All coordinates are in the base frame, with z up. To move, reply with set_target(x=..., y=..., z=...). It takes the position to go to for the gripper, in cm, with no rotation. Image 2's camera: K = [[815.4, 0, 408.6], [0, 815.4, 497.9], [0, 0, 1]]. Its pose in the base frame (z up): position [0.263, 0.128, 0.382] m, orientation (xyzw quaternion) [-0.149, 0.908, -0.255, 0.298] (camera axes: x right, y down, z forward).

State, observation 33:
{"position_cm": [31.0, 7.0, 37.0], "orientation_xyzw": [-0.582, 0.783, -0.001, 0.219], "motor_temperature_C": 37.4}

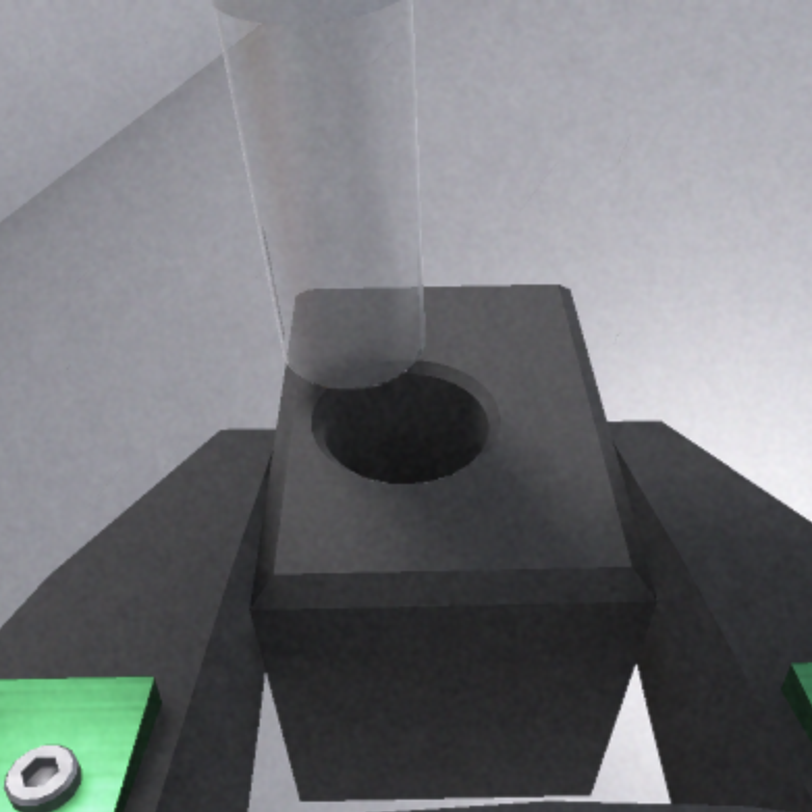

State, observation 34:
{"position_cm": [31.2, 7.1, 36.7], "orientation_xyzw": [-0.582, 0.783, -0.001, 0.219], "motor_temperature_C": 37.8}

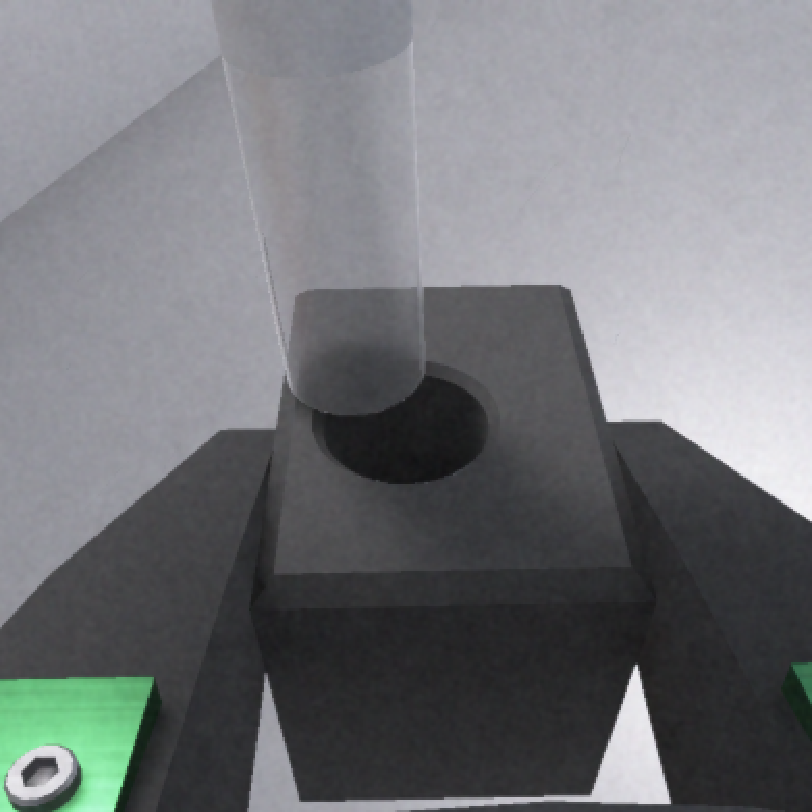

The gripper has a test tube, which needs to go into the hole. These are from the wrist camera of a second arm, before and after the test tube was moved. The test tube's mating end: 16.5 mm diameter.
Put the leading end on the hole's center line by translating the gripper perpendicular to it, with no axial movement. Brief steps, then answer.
Now at [31.2, 7.1, 36.7]
Move by [-0.8, 0.4, -0.2]
x: 31.2 - 0.8 = 30.4
y: 7.1 + 0.4 = 7.5
z: 36.7 - 0.2 = 36.5
So: set_target(x=30.4, y=7.5, z=36.5)
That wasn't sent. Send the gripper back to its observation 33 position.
set_target(x=31.0, y=7.0, z=37.0)
